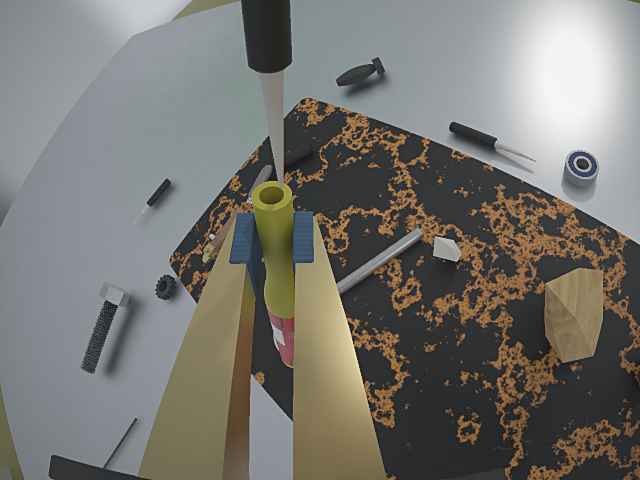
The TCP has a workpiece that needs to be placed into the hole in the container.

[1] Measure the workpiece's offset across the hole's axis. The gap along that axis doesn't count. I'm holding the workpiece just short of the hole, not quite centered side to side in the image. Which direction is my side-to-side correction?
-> Leftward.
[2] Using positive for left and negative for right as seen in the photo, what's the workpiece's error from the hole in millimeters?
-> -3.0 mm
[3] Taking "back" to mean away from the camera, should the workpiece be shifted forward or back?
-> forward
